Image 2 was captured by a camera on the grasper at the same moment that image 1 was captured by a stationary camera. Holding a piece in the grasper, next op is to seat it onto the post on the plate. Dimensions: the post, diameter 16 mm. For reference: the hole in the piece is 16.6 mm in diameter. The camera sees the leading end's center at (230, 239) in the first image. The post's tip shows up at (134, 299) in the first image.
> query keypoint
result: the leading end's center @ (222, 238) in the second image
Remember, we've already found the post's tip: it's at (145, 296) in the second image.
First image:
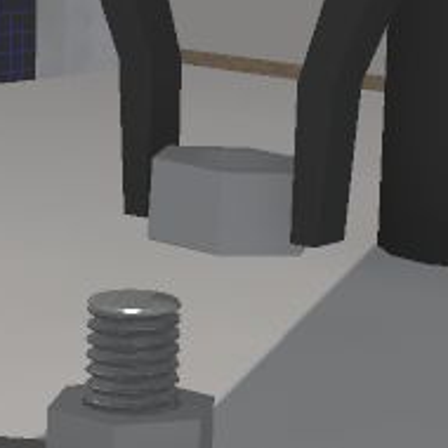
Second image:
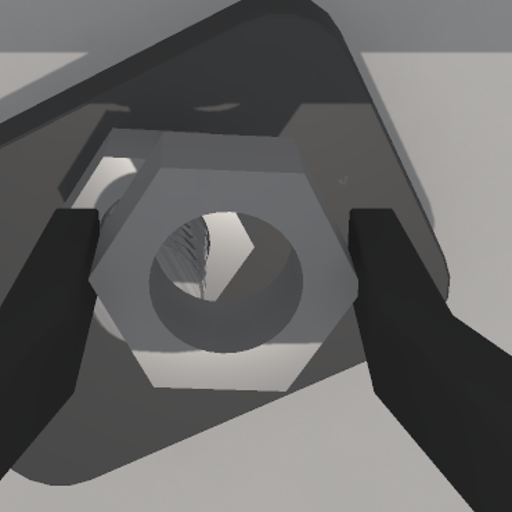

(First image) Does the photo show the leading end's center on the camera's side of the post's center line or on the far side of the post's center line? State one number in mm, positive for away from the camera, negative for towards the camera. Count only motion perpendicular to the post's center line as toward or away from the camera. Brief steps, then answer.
The first image: leading end at (230, 239), post at (134, 299)
The second image: leading end at (222, 238), post at (145, 296)
Let g be the gap along the axis, d the offset away from the first image's camera, and s the offset to the right in the first image
s ≈ 15.6 mm
In the first image it looks 10.4 mm out along the axis: 0.97 g + 0.23 d = 10.4
In the second image it looks -8.1 mm out along the axis: 0.45 g - 0.63 d - 0.63 s = -8.1
Solving: g = 9.7 mm, d = 4.2 mm
Answer: 4.2

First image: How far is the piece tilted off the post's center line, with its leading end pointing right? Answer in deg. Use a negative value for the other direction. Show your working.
Leading end at (230, 239)
10 mm back along its center line: (235, 180)
If it were straight, that would be at (232, 180)
The difference has a component of 2.6 px right
At about 6.03 px/mm, that's 2.6 / 6.03 = 0.4 mm
Its tail end leans asin(0.4 / 10) = 2° that way, so its leading end points left
Answer: -2

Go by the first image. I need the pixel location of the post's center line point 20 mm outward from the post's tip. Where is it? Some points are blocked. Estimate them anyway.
(137, 180)

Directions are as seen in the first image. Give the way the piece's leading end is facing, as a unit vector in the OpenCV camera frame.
[-0.10, 0.97, 0.24]

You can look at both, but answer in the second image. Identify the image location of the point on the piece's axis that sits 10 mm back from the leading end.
(225, 271)

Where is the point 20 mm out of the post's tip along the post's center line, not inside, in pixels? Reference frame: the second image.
(134, 374)

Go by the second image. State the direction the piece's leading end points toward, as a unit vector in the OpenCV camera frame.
[-0.03, -0.38, 0.92]

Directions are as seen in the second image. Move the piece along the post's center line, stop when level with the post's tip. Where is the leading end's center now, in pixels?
(222, 207)

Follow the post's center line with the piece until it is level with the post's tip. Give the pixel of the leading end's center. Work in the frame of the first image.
(228, 296)
